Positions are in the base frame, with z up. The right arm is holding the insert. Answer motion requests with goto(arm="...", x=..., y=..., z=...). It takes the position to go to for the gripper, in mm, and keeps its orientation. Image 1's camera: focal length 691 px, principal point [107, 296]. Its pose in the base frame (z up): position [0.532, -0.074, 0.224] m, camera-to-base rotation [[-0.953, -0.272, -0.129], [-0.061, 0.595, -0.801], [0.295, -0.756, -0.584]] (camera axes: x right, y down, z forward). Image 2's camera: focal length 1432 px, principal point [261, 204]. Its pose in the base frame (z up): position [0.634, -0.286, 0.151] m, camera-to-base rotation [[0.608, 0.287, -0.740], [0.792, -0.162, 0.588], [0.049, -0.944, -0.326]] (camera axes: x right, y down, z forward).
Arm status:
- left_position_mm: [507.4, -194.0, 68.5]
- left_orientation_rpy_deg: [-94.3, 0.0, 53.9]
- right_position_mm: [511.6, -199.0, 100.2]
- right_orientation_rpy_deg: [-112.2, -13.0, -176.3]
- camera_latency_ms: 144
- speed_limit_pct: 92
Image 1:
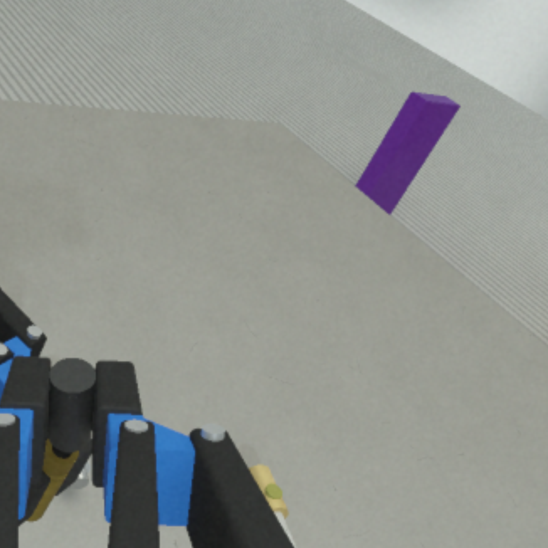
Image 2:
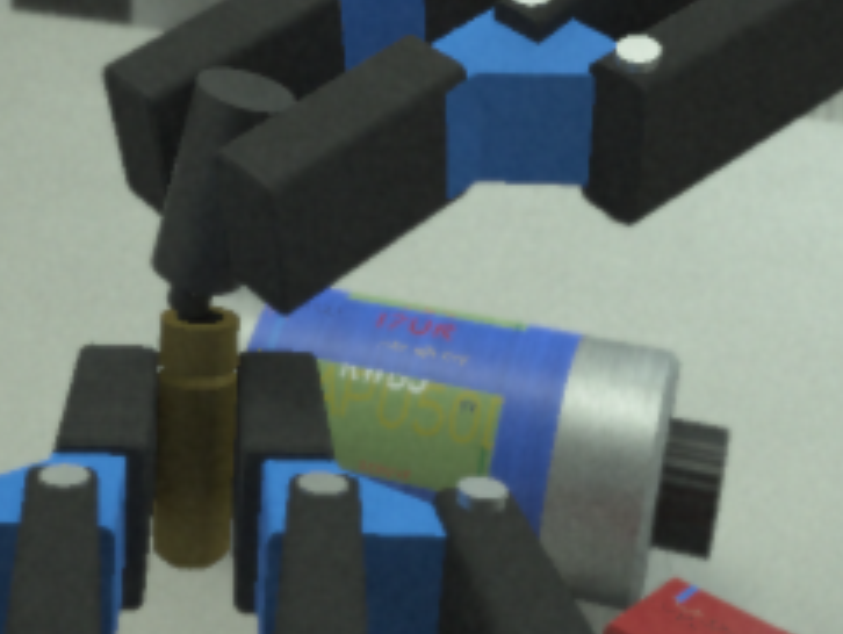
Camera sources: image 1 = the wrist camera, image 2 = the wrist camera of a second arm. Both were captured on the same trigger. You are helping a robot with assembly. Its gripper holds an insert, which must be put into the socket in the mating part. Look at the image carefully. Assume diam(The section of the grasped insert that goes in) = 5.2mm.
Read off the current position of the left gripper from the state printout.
[507.4, -194.0, 68.5]

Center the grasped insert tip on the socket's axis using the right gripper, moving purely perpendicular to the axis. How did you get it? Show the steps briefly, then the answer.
Now at [511.6, -199.0, 100.2]
Move by [1.4, 0.9, 0.1]
x: 511.6 + 1.4 = 513.0
y: -199.0 + 0.9 = -198.1
z: 100.2 + 0.1 = 100.3
So: goto(arm="right", x=513.0, y=-198.1, z=100.3)
